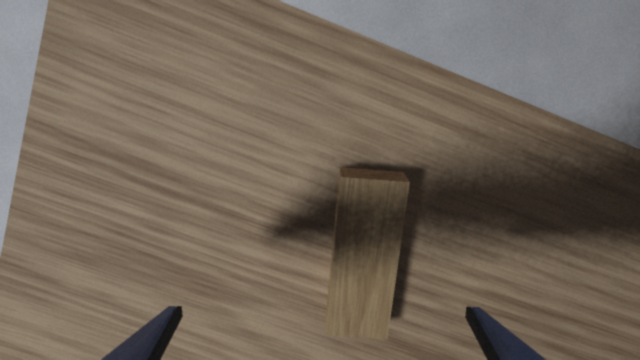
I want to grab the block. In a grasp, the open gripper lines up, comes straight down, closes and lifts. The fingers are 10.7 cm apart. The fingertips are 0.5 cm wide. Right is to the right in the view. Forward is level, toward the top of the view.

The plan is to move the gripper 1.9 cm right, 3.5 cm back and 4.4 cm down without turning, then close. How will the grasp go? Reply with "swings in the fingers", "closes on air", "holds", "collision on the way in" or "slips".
holds

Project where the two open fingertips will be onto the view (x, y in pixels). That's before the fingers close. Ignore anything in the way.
(254, 319) and (469, 320)

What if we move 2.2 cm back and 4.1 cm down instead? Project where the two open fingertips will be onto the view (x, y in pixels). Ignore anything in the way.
(212, 301) and (434, 302)

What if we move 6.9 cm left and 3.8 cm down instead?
(60, 262) and (290, 262)

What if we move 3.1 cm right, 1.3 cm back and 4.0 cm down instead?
(275, 285) and (502, 286)
